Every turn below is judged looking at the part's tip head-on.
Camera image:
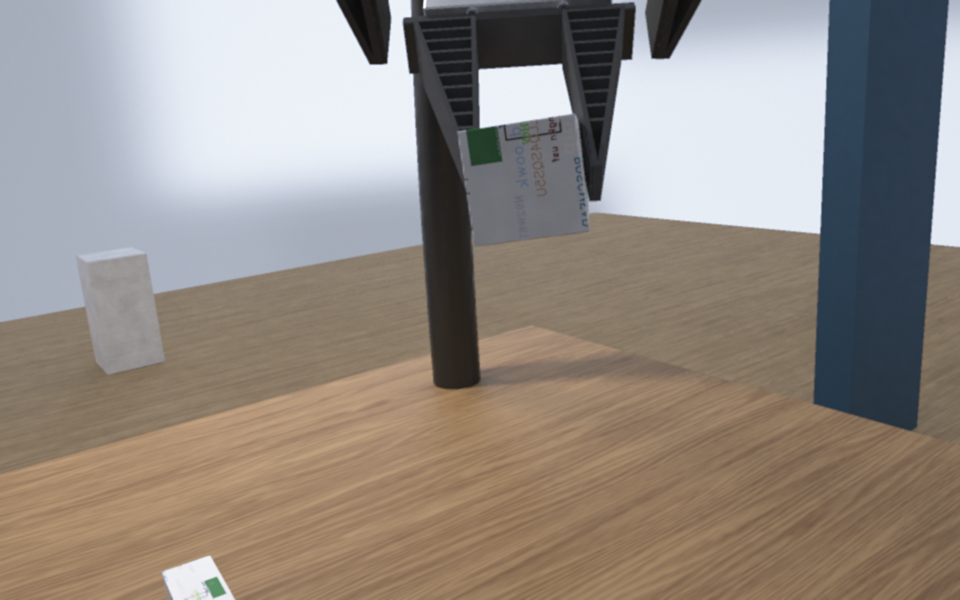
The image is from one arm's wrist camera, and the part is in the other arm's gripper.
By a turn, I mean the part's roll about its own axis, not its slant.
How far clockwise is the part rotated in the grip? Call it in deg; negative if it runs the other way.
-5.1
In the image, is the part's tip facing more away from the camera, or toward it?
toward
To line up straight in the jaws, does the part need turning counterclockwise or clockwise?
clockwise
